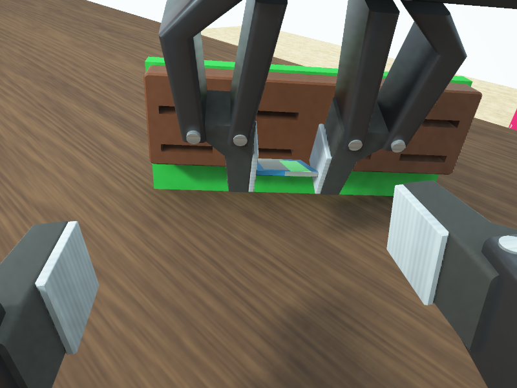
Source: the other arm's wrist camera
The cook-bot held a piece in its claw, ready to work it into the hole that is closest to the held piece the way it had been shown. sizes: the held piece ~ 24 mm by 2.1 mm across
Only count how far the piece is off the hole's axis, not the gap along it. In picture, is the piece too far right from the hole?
Yes

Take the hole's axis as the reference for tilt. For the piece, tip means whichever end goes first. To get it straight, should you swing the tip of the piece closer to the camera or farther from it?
closer

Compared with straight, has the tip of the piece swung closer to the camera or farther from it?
farther

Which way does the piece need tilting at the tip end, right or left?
Right

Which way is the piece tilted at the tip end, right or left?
Left

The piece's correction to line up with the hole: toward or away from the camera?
Away

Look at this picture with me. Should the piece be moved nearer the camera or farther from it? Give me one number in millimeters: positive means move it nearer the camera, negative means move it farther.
-6.5 mm

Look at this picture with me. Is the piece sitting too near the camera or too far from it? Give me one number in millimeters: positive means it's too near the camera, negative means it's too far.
+6.5 mm
